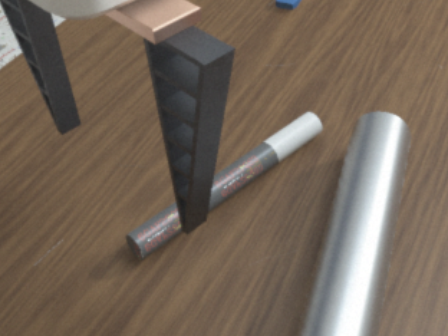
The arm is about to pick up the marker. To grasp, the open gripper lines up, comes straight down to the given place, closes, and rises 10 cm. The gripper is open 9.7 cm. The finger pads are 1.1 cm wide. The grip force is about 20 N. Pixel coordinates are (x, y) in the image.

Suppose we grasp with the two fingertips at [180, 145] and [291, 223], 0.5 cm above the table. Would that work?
Yes
